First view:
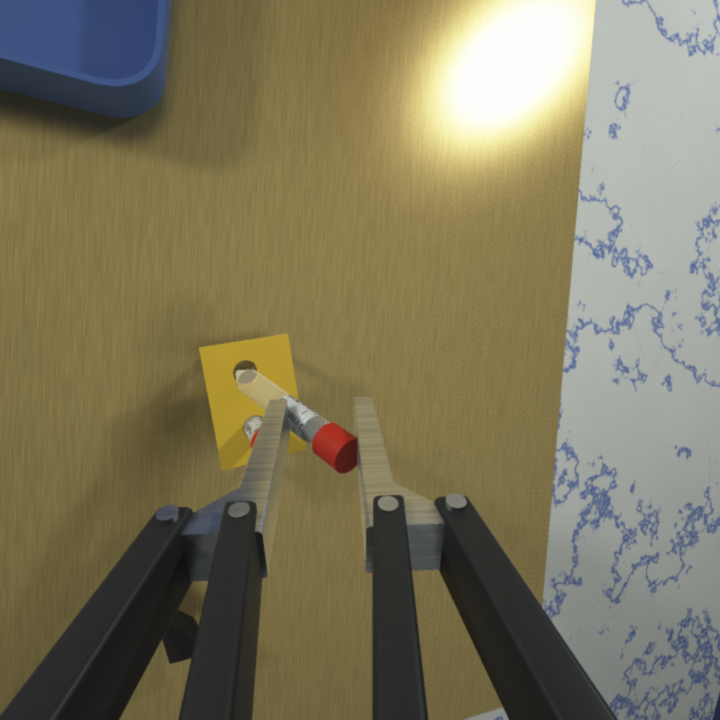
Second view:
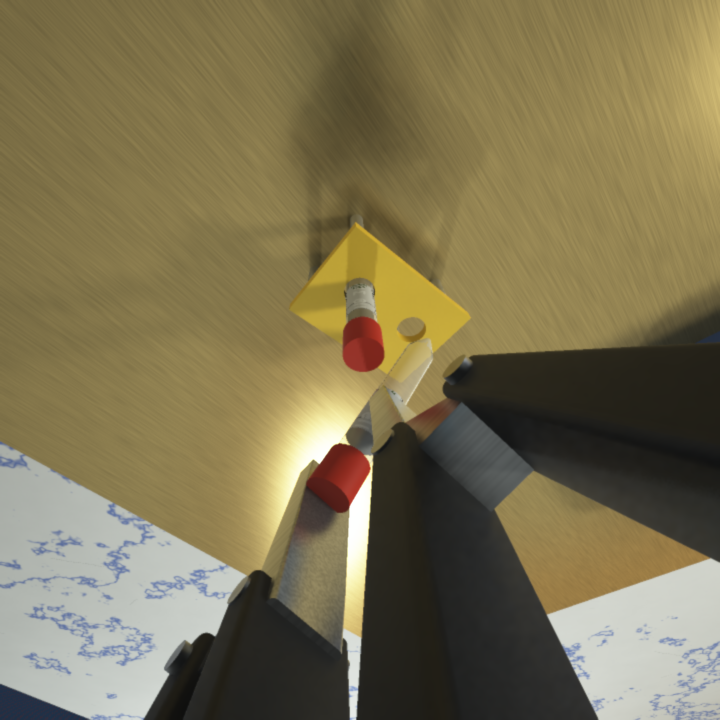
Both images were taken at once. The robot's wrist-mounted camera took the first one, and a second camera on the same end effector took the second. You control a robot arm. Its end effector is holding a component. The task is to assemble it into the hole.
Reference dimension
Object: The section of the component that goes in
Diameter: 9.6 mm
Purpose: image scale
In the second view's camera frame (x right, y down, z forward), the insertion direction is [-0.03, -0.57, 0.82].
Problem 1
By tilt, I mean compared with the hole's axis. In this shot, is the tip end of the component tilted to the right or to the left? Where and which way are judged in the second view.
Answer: It's tilted to the right.
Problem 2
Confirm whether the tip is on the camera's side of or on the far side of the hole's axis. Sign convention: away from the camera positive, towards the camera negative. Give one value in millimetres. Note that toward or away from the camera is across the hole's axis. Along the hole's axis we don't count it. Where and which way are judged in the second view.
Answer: -0.9
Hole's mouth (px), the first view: (246, 372)
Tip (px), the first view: (238, 373)
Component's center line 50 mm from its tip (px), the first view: (310, 427)
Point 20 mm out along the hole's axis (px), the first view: (252, 377)
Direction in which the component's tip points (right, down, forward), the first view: [-0.67, -0.34, 0.66]
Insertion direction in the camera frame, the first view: [-0.37, -0.07, 0.93]
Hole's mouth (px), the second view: (411, 329)
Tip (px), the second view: (427, 340)
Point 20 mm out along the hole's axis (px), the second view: (419, 361)
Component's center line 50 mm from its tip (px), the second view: (364, 437)
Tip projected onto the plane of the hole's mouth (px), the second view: (422, 324)
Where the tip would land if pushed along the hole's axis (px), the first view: (235, 370)
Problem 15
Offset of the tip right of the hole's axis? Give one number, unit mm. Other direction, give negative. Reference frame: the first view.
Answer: -4.5
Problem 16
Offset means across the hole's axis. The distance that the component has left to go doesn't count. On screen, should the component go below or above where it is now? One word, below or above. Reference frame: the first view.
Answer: below
